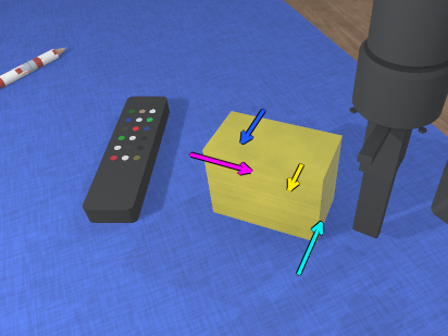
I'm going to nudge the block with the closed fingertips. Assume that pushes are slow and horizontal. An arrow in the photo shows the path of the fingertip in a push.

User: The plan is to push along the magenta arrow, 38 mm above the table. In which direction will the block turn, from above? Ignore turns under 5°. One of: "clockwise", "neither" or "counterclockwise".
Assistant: neither
